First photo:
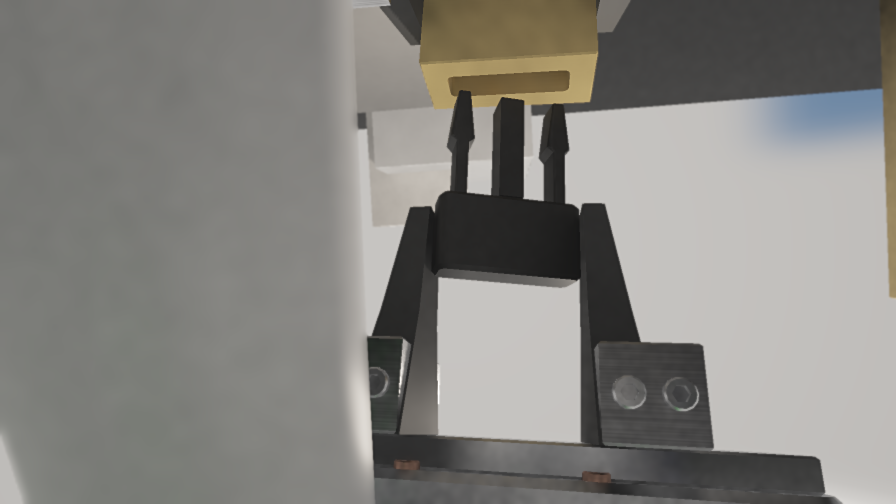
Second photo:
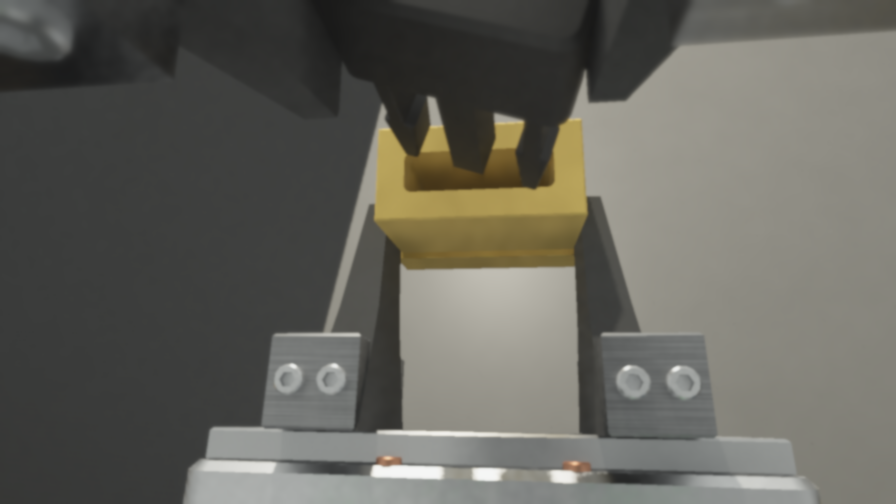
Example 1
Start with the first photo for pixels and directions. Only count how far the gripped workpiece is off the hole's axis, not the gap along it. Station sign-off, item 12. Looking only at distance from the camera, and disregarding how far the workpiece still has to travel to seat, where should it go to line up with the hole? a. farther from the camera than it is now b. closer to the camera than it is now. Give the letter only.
b
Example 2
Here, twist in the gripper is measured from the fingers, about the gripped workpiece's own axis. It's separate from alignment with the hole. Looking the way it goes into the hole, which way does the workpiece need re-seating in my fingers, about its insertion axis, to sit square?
Counterclockwise
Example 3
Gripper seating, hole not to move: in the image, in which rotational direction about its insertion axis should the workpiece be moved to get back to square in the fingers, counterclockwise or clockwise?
Counterclockwise
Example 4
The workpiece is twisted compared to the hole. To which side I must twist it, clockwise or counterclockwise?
Counterclockwise
